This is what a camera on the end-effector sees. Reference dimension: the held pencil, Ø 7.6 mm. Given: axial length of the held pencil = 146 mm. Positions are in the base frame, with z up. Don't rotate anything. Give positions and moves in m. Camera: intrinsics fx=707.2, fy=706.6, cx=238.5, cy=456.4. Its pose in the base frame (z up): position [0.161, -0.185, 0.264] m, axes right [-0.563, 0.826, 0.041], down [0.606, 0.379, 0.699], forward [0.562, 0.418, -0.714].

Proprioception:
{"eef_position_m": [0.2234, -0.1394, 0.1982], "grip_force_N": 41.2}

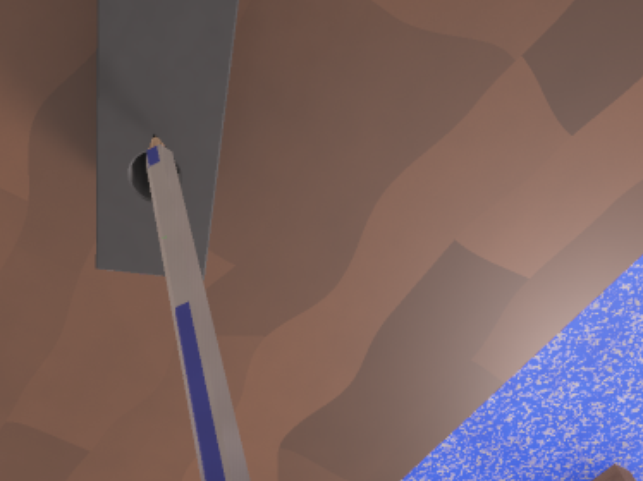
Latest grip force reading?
41.2 N
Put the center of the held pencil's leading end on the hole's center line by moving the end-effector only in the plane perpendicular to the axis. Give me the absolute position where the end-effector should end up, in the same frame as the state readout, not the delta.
[0.2334, -0.1337, 0.1982]
